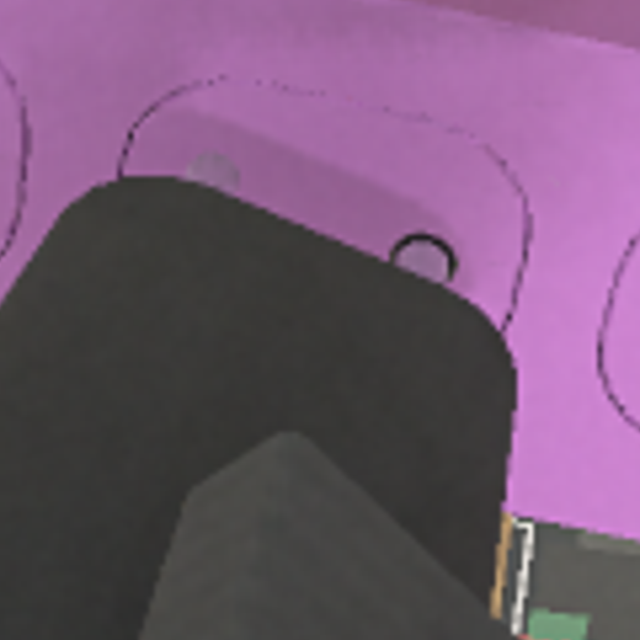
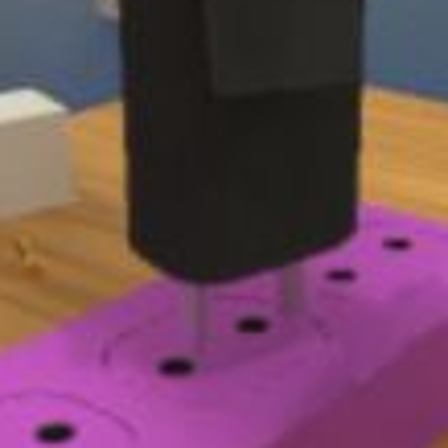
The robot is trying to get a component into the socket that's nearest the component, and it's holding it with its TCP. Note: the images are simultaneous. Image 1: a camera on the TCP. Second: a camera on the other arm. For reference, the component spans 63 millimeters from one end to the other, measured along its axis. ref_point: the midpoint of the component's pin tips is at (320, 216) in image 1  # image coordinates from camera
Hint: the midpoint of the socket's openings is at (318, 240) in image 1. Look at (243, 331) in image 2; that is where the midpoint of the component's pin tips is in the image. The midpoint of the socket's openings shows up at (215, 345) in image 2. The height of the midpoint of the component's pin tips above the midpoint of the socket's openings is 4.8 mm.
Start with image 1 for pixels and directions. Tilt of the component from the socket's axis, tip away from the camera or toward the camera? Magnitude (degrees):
2° away
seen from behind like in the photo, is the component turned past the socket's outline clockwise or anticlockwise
clockwise
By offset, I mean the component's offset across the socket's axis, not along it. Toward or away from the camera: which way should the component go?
Away from the camera
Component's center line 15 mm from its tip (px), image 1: (273, 341)
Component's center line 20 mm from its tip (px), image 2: (244, 216)
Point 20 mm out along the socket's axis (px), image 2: (212, 233)
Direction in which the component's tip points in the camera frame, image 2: [0.05, 0.90, 0.42]
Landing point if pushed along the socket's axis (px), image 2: (244, 357)
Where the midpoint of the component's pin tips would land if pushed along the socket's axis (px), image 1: (333, 181)
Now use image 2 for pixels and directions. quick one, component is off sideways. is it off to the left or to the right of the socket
to the right
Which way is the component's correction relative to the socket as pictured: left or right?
Left
